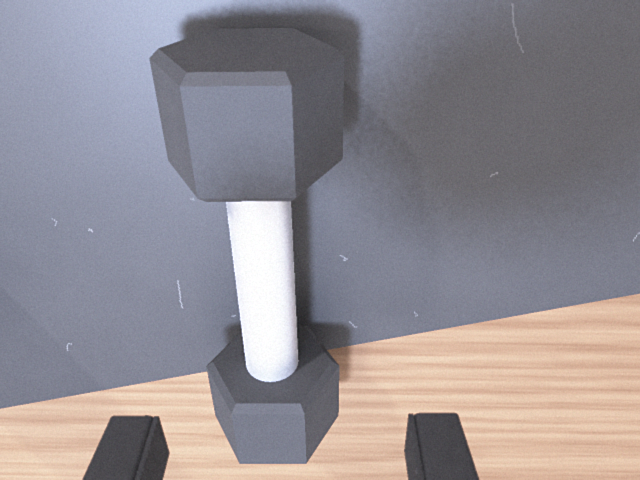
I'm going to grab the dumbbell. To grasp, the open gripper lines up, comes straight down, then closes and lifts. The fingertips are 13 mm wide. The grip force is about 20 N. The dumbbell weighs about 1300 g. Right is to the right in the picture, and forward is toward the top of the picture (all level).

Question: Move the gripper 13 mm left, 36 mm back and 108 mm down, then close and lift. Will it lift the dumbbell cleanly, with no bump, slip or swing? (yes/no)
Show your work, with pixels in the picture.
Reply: Open fingertips: (208, 265) and (335, 263)
Their height above the table: 21 mm
Way in: clear.
The fingers overlap it by 18 mm from their tips.
Width at the pads: 23 mm
Once gripped, the pads press on it head-on.
Weight: about 1300 g
Center of mass: (265, 276), 1 mm horizontally from the middle of where it's gripped
The pads can hold that.
Answer: yes
